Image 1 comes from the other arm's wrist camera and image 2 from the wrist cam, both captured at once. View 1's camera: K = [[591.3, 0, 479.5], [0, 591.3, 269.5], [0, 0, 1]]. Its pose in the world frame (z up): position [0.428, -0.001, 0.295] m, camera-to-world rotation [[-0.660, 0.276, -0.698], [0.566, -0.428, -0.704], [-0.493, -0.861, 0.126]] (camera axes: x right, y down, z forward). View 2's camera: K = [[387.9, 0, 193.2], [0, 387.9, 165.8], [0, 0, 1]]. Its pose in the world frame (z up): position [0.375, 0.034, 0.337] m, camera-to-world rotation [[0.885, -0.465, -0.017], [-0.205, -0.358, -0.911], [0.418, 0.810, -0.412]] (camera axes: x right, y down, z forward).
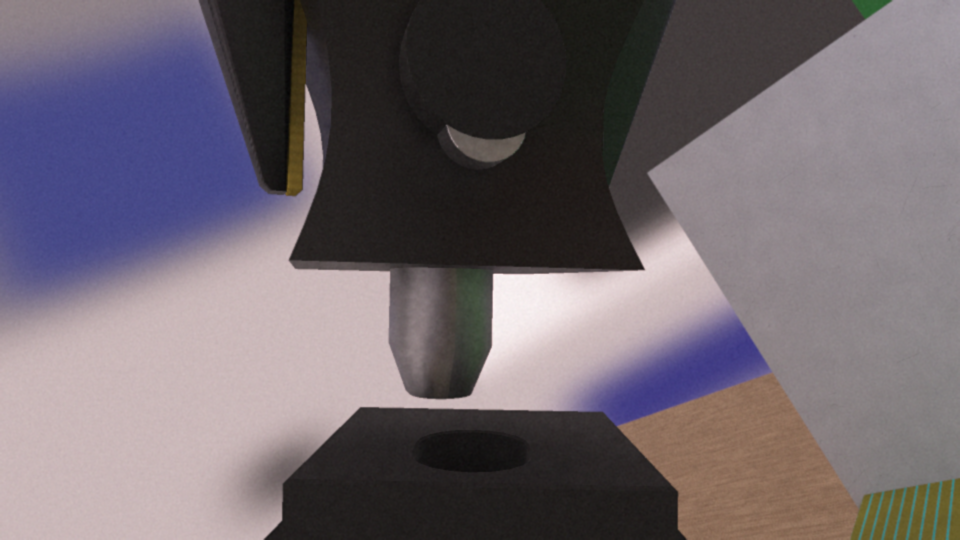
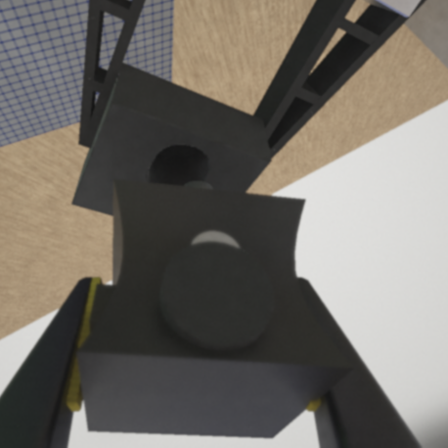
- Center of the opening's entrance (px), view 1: x=472, y=448
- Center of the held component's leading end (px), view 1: x=437, y=391
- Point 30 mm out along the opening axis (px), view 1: x=475, y=271
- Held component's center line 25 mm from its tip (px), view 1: x=440, y=242
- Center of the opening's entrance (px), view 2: x=178, y=172
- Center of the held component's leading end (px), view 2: x=196, y=195
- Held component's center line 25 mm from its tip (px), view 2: x=196, y=262
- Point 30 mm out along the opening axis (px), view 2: x=175, y=246
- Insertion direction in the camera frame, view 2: [0.00, -0.68, 0.73]
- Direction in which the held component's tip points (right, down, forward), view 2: [0.00, -0.68, 0.73]
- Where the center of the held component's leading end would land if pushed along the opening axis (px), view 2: x=196, y=174
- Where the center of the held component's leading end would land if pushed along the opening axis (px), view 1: x=436, y=450
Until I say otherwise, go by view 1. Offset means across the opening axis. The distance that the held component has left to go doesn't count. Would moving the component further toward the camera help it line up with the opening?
No
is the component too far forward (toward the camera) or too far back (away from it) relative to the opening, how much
too far forward, 1.6 mm
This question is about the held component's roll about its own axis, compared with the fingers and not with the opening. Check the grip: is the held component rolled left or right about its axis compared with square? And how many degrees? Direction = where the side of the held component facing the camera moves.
Left, 8.5°
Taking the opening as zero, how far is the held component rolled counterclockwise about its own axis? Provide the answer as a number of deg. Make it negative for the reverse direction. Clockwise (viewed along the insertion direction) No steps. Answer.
16.8
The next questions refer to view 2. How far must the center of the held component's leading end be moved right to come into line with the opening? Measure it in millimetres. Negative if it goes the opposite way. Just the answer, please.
-6.2
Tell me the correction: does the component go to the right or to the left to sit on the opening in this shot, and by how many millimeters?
To the left, 6.2 millimeters
